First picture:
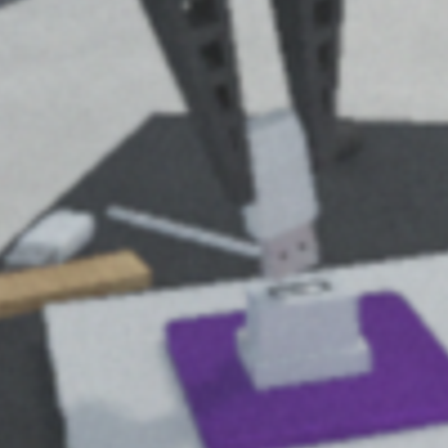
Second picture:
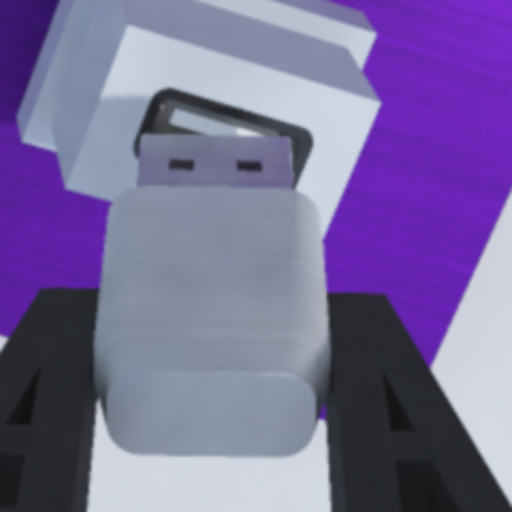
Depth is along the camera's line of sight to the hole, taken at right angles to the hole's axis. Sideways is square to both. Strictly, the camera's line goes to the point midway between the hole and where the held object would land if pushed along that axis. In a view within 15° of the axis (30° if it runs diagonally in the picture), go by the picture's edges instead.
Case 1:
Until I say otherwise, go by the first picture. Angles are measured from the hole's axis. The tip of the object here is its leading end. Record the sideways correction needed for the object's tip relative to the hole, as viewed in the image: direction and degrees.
Left, 7°

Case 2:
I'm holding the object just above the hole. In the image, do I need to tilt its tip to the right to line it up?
No

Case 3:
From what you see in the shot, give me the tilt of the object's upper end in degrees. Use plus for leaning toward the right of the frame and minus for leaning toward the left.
-7°

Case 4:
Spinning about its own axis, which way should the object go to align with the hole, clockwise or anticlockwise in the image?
It should go clockwise.

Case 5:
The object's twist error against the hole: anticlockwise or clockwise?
The twist error is anticlockwise.

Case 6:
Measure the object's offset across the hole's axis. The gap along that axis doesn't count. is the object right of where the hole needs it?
no

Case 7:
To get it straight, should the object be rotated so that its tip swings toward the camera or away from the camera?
Toward the camera
